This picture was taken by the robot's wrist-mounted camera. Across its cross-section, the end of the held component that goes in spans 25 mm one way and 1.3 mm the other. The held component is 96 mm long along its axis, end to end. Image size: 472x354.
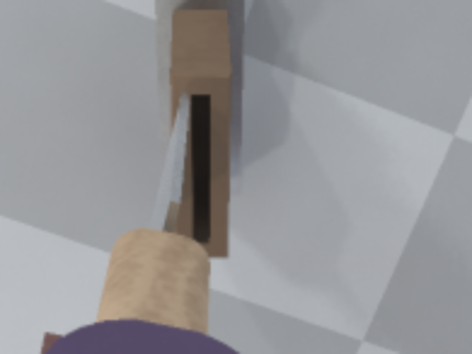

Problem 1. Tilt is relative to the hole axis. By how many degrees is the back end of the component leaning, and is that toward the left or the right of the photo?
2°, toward the left.

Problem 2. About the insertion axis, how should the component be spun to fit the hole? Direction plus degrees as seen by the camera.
CCW 14°

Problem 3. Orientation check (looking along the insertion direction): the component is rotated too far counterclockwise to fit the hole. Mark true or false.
False

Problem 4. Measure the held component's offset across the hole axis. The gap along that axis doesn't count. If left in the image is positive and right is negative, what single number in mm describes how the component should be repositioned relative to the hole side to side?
-5.1 mm

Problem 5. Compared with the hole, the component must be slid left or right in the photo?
Right

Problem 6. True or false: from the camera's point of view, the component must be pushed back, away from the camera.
True

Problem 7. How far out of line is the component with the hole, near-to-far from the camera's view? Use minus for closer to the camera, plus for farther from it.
-3.5 mm
